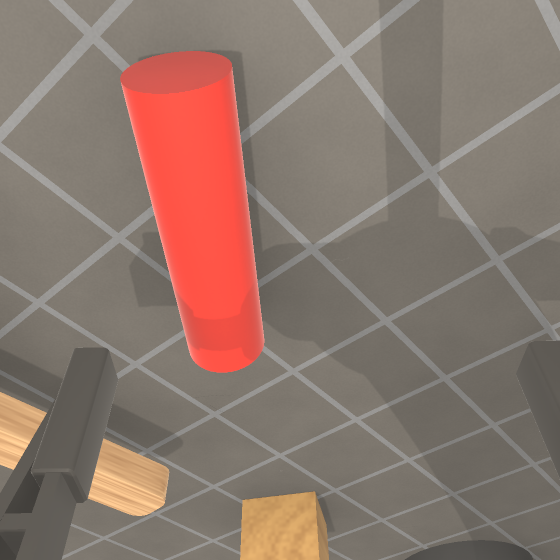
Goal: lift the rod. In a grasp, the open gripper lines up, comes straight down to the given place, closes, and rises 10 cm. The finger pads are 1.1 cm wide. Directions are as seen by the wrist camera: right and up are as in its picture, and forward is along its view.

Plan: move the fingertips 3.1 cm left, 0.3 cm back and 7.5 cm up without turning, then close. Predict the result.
It's held firmly, and lifts cleanly.

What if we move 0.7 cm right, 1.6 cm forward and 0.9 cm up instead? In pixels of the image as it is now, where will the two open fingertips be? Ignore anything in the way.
(157, 322) and (523, 317)

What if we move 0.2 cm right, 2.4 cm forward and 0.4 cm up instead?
(144, 338) and (493, 333)

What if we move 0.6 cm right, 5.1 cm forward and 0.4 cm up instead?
(175, 330) and (474, 325)

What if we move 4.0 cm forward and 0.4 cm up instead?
(151, 332) and (467, 327)

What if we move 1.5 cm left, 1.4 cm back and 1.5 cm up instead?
(32, 307) and (484, 301)

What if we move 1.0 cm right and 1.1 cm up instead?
(152, 319) and (559, 313)
